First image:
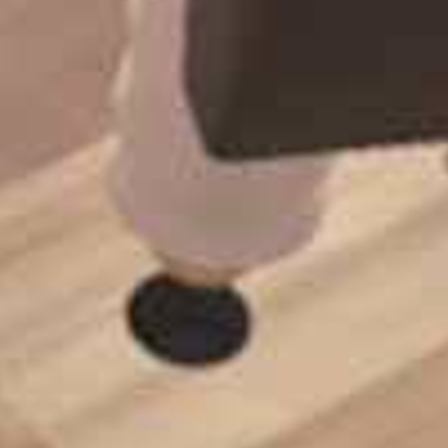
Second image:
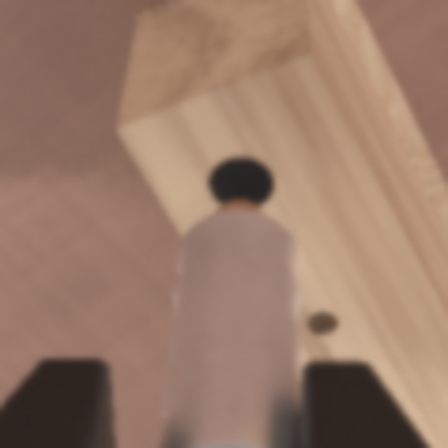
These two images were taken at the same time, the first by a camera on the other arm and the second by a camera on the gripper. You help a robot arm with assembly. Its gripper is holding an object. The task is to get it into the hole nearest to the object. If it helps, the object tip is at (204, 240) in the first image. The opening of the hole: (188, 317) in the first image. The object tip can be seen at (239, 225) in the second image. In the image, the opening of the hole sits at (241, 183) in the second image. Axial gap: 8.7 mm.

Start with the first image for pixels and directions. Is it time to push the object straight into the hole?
Yes. It's lined up and straight, so slide it straight in.
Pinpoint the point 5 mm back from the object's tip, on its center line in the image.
(213, 194)
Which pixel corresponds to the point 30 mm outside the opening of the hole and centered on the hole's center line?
(248, 25)
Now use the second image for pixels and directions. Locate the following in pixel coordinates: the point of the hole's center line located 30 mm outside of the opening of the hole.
(235, 347)
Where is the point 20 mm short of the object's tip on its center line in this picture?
(235, 338)
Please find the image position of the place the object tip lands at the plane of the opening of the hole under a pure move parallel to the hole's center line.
(241, 183)
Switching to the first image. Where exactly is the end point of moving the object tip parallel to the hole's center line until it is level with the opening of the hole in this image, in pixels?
(188, 317)
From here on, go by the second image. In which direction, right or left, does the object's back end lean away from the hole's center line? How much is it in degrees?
0 degrees
